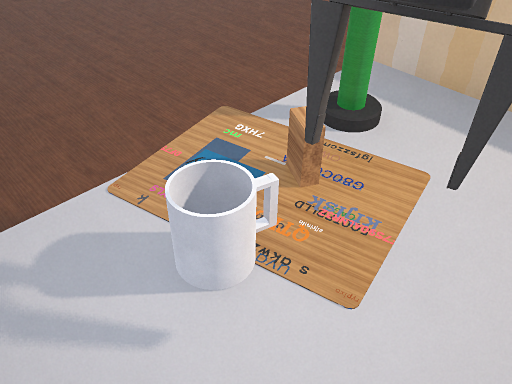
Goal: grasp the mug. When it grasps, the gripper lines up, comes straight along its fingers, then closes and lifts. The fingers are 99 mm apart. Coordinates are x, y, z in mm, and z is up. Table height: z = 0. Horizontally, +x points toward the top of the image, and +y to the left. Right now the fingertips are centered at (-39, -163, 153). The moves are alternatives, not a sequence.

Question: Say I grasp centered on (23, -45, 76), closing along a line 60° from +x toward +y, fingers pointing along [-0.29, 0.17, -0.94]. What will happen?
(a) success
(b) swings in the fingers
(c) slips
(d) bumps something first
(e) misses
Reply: a

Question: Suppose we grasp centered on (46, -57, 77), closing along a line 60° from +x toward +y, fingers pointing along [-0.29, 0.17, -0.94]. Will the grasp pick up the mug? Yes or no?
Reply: Yes

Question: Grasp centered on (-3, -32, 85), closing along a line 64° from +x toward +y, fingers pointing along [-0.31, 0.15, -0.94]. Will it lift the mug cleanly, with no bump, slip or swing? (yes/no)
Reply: yes

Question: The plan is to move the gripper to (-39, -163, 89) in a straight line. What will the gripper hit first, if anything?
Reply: Nothing

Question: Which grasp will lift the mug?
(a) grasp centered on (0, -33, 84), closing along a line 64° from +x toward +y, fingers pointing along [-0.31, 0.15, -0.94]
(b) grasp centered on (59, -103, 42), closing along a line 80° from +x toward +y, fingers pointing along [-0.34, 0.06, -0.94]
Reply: (a)

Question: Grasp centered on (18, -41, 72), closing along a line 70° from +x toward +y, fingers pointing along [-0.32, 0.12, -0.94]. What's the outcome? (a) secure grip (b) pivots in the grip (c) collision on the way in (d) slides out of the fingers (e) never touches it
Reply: a

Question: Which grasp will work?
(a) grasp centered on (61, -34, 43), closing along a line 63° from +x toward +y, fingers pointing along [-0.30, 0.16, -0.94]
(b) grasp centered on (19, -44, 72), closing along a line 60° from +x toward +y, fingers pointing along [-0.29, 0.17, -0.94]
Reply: (b)

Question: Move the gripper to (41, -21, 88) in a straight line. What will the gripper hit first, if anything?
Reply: The mug

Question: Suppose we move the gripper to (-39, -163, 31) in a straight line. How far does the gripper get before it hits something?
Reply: All the way
